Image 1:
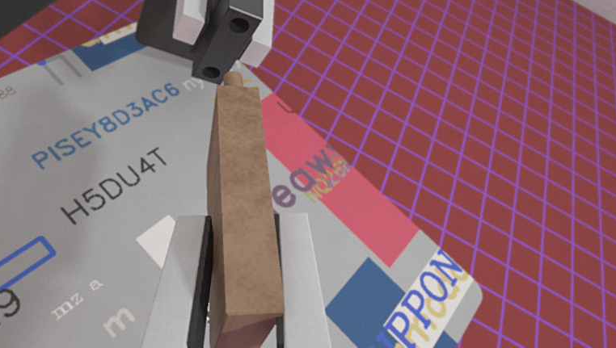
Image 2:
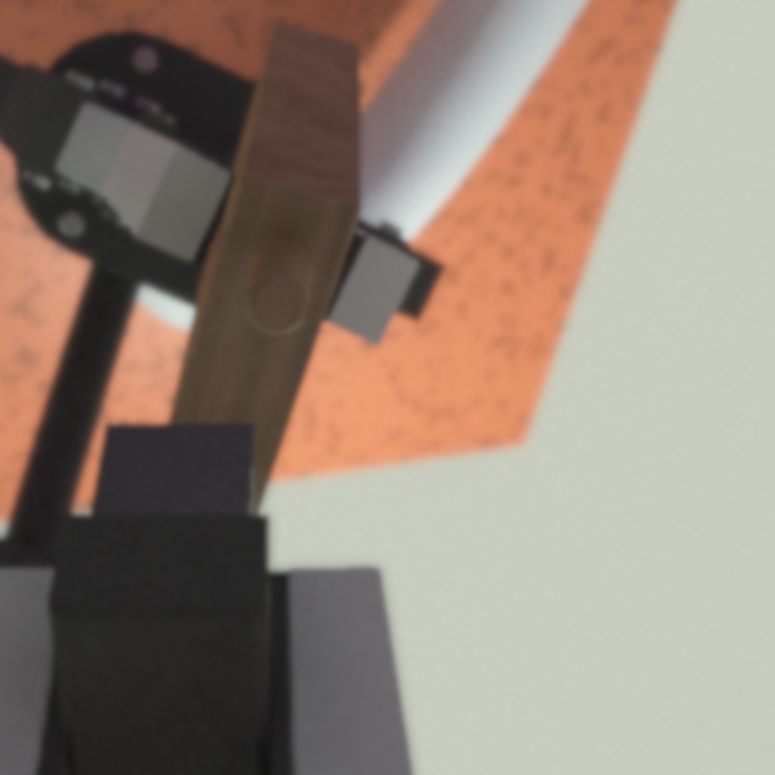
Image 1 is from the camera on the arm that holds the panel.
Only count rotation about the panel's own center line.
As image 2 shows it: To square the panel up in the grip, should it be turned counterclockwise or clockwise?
clockwise
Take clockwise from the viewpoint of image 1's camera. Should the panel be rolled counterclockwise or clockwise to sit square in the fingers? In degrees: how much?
11.3° counterclockwise
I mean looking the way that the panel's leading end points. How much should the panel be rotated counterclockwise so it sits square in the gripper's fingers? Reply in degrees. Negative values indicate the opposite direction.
11.3
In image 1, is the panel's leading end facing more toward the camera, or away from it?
away
